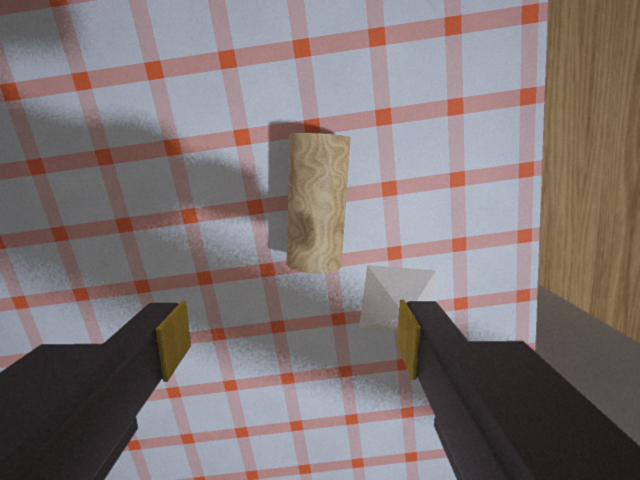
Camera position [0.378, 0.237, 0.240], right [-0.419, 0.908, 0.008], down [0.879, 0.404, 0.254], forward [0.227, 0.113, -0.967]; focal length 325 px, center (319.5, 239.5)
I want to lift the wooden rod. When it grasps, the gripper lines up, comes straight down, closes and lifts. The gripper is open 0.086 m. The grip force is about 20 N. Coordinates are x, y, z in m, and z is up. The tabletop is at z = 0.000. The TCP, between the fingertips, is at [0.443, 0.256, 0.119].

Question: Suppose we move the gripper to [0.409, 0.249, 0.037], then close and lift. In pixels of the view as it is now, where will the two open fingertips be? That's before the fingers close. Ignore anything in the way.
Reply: [245, 210] and [382, 209]

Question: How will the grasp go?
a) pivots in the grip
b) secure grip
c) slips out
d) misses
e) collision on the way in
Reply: c

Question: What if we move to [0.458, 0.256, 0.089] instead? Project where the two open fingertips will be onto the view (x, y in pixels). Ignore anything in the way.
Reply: [201, 318] and [370, 317]

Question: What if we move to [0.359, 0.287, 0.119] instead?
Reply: [346, 165] and [581, 164]

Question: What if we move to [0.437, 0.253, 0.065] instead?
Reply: [222, 265] and [374, 264]

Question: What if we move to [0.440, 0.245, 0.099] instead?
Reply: [184, 289] and [370, 288]

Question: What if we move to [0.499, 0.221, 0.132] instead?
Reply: [45, 422] and [261, 420]

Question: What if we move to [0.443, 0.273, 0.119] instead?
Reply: [228, 338] and [433, 337]

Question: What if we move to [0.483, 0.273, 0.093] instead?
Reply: [212, 374] and [377, 373]

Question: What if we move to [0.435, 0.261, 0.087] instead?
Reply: [227, 283] and [398, 282]
